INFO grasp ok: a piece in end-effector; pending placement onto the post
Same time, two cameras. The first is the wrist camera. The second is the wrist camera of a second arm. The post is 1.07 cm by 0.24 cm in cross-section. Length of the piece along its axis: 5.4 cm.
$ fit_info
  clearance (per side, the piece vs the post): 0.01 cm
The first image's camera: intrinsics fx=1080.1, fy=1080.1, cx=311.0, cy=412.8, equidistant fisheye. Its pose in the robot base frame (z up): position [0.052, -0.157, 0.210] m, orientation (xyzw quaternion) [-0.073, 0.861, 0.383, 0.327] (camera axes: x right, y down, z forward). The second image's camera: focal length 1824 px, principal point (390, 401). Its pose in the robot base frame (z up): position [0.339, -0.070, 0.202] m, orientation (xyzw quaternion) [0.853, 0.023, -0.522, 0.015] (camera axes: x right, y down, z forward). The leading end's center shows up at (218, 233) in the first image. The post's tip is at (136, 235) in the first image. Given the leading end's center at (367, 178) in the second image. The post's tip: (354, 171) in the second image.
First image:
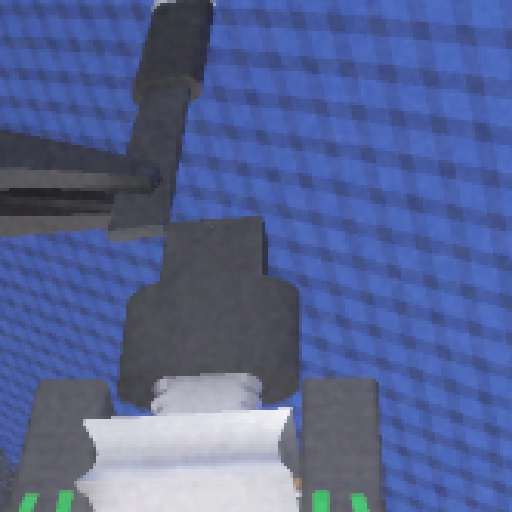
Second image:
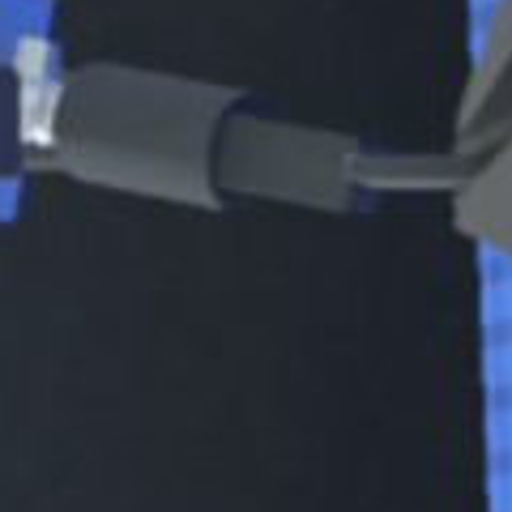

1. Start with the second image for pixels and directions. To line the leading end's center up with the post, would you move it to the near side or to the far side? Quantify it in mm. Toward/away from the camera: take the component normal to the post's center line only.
near side, 13.8 mm

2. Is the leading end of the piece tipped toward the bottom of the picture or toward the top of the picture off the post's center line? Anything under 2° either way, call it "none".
down

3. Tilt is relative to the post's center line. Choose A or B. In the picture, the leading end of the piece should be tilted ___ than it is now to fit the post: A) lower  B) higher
B

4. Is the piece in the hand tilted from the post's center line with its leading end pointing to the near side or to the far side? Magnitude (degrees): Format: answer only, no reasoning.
far side, 1°
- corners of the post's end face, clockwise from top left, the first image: (108, 236), (162, 229), (164, 235), (110, 242)
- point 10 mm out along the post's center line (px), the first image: (129, 272)
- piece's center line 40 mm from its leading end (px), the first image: (204, 442)
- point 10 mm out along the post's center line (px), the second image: (257, 170)
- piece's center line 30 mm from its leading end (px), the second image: (105, 124)
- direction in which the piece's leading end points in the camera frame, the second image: [0.96, 0.22, -0.17]
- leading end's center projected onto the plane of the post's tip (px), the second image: (384, 178)
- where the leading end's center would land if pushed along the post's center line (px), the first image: (218, 227)

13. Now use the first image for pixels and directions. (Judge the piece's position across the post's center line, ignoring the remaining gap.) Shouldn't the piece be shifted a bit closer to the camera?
No

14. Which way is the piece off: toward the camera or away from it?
Toward the camera, 4.1 mm.
